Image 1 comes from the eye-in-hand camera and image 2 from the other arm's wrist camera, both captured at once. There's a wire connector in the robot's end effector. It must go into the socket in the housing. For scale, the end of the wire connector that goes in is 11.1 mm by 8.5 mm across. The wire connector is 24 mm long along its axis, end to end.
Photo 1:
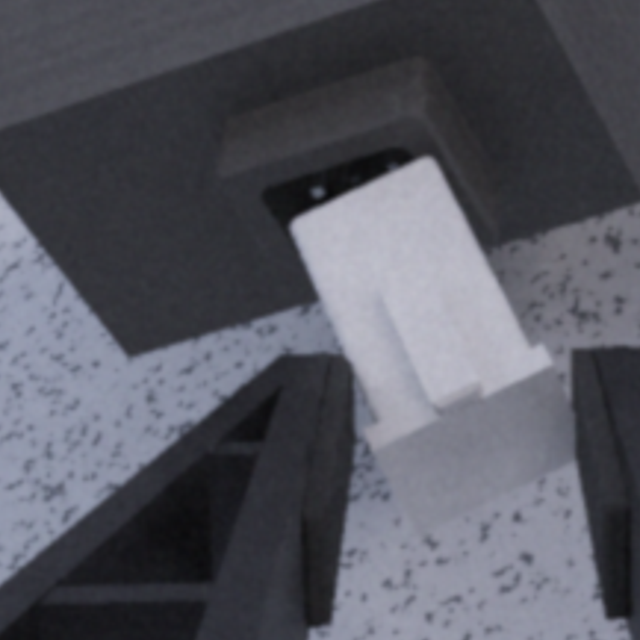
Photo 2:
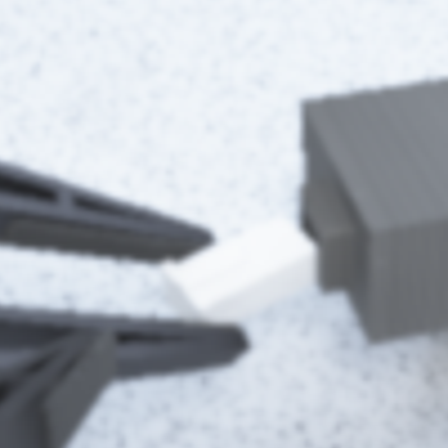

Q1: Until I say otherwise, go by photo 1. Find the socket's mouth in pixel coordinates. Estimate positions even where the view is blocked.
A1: [357, 211]
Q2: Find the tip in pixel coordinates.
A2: [378, 227]
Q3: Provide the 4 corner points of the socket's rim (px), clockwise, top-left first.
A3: [255, 190], [404, 142], [459, 230], [313, 275]
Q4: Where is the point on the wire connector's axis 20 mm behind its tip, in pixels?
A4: [465, 412]
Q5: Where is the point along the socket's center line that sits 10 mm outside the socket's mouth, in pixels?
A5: [349, 311]
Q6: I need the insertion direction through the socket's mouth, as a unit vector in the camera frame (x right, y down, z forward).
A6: [0.03, -0.74, 0.67]
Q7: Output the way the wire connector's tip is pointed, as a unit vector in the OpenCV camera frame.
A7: [-0.31, -0.65, 0.70]
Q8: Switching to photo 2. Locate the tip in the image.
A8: [299, 247]
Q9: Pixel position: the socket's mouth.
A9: [309, 239]
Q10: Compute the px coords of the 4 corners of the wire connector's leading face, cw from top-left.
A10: [280, 212], [317, 247], [318, 283], [282, 248]
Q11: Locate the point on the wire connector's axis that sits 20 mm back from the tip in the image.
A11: [202, 296]
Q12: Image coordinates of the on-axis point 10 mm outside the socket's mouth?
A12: [254, 249]
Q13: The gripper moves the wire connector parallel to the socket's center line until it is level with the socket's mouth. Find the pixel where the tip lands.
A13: [311, 245]
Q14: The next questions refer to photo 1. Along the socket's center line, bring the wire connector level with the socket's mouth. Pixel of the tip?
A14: [380, 205]
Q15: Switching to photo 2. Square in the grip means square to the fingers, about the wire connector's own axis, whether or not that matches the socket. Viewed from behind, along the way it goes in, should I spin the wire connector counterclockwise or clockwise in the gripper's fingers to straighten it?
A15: clockwise
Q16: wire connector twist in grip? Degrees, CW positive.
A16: -17.8°
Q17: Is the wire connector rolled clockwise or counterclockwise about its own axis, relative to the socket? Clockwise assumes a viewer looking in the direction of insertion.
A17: clockwise
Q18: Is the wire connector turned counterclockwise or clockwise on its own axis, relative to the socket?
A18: clockwise
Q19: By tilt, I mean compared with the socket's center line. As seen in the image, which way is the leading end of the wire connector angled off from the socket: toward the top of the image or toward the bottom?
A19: top
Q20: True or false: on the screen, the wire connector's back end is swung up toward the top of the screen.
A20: False
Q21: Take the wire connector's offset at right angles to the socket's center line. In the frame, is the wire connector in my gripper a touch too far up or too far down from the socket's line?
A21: down
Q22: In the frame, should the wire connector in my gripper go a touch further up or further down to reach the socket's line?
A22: up
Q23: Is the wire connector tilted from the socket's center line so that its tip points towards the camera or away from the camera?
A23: away
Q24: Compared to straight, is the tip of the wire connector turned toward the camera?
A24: No
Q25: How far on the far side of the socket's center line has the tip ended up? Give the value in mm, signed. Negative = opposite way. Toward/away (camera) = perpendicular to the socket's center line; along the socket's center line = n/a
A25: -1.3
